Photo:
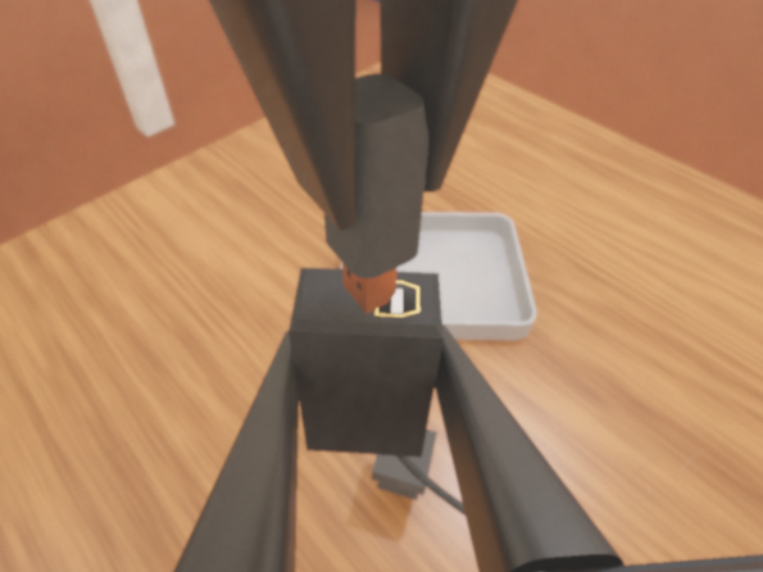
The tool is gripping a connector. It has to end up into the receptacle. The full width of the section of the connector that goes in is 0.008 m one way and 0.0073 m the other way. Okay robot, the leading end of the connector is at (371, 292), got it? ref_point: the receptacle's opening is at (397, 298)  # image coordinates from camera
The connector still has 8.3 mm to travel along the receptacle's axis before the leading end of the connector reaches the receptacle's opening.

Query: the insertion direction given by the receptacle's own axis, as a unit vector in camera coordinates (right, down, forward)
[0.00, 0.72, 0.69]
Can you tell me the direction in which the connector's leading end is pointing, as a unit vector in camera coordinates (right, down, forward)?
[0.01, 0.72, 0.69]
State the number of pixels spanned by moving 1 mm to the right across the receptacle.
4.9
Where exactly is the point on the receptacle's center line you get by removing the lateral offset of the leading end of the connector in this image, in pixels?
(399, 270)
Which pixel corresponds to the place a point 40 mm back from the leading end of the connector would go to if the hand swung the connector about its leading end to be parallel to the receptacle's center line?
(375, 97)
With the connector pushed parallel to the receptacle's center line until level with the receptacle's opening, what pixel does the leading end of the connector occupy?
(370, 320)
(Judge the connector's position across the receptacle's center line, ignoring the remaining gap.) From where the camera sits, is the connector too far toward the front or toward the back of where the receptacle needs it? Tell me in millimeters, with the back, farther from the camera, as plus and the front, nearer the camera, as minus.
-6 mm
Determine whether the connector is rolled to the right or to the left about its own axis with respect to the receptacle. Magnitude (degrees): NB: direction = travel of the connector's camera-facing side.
right, 35°
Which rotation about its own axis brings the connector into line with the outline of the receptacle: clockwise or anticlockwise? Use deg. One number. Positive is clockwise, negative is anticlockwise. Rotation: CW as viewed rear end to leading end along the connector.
35
